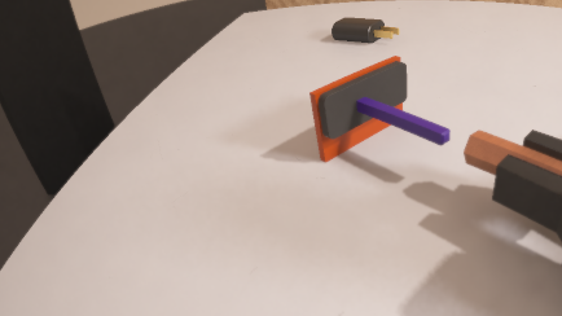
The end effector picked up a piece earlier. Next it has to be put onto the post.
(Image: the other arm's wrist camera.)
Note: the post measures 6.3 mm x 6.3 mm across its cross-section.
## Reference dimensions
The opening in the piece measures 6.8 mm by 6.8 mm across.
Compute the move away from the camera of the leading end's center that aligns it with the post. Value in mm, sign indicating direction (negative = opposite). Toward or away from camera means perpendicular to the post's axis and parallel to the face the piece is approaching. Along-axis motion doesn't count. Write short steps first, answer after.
Leading end at (471, 146), post at (446, 138)
Gap along the axis ≈ 12.2 mm
Pushed straight on, it lands at (449, 136)
Its miss has a component of 1.7 px further from the camera
Scale that way ≈ 1.13 px/mm
Offset = 1.7 / 1.13 = 1.5 mm
Answer: -1.5
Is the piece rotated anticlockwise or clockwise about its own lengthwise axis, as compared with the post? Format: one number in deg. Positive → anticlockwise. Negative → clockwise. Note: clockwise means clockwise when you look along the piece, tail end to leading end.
-7
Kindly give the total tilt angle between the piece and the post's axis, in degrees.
5
